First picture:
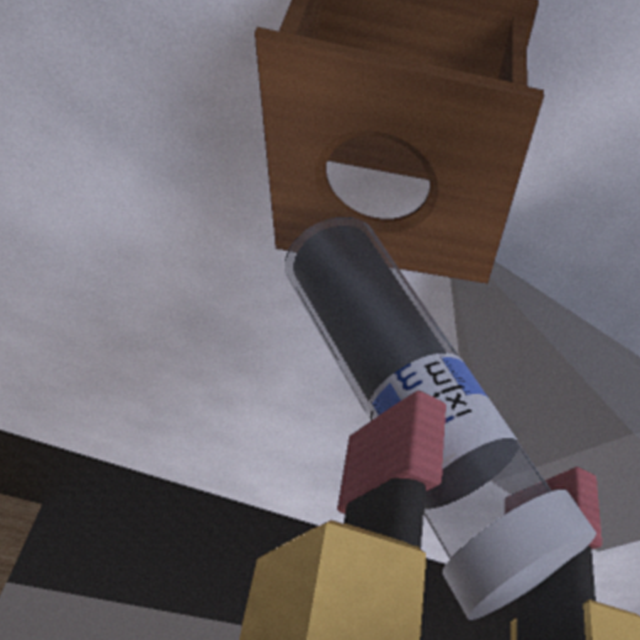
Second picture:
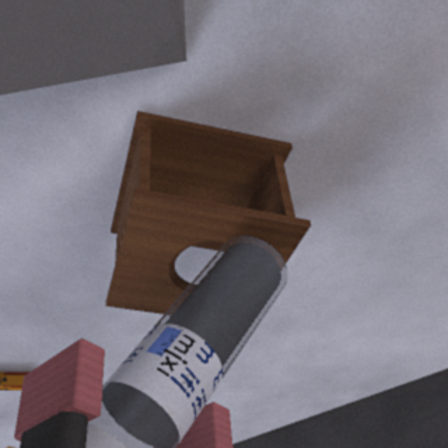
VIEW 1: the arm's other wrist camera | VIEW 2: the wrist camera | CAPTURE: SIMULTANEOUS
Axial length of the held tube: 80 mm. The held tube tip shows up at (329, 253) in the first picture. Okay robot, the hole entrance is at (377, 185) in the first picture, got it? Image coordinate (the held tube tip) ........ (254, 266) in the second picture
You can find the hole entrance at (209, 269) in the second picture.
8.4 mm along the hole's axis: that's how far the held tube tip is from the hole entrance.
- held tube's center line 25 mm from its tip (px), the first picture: (382, 336)
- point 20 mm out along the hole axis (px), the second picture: (213, 321)
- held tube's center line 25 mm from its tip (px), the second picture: (212, 320)
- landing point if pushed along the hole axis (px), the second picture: (250, 244)
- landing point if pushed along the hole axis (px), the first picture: (335, 226)
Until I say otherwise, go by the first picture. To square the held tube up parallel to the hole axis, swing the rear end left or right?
left
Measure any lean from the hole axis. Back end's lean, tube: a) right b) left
a
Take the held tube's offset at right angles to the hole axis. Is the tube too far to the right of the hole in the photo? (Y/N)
N
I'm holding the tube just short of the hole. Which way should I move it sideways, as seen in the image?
Right.
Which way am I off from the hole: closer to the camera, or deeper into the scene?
Deeper into the scene.
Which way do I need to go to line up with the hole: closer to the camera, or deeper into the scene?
Closer to the camera.
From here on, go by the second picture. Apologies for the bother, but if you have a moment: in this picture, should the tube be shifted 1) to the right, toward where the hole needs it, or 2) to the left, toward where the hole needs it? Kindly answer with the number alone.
2
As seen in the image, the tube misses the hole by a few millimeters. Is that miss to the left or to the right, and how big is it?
To the right, 13 mm
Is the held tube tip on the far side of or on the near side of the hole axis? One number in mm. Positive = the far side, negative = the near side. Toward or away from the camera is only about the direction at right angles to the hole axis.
-9
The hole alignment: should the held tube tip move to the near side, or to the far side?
far side
